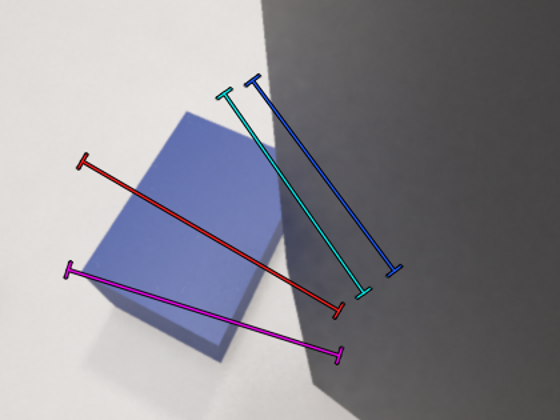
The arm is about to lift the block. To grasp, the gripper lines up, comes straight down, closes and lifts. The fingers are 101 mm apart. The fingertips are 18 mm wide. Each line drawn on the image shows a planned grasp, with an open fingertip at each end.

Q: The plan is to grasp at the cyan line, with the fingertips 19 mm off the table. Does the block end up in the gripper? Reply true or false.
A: false
